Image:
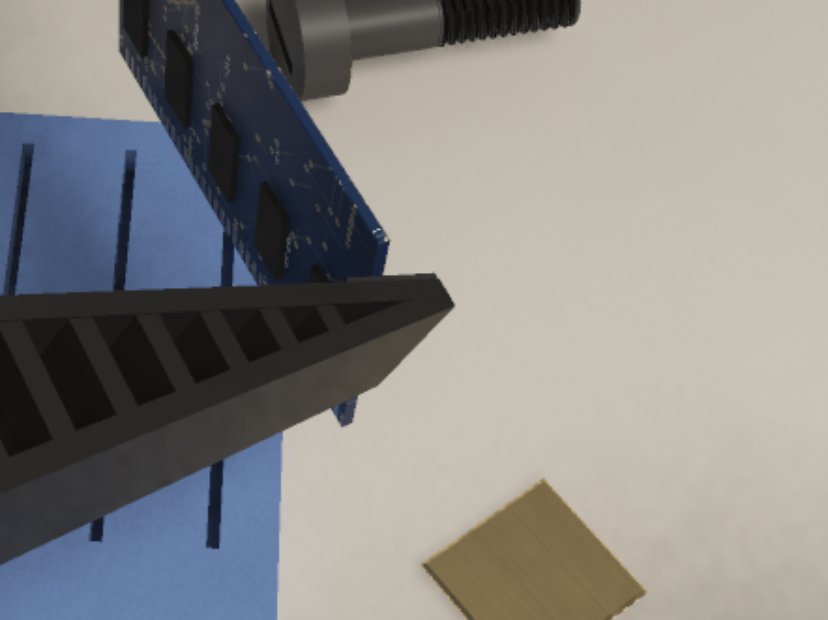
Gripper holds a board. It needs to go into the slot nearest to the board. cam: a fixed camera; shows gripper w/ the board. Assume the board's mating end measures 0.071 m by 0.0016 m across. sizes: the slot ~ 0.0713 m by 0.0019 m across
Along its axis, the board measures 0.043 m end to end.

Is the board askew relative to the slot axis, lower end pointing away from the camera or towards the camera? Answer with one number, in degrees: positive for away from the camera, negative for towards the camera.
0

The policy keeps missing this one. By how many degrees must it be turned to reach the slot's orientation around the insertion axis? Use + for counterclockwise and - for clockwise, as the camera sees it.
-29°

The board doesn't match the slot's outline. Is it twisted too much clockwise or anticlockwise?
anticlockwise

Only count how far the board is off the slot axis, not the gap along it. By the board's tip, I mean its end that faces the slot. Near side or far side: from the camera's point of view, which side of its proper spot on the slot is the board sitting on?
Near side

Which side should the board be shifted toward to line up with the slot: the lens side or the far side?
the far side

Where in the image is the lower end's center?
[228, 225]

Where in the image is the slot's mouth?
[223, 339]

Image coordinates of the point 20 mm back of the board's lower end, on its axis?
[235, 139]

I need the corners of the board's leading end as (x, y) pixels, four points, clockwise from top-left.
[122, 58], [132, 55], [347, 415], [336, 419]

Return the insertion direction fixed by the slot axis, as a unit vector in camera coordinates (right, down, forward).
[-0.06, 0.57, 0.82]

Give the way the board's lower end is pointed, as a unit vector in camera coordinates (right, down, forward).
[-0.06, 0.57, 0.82]

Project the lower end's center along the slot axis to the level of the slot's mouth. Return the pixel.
[218, 344]

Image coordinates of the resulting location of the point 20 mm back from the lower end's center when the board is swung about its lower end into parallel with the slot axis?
[235, 139]

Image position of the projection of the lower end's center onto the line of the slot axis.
[234, 220]
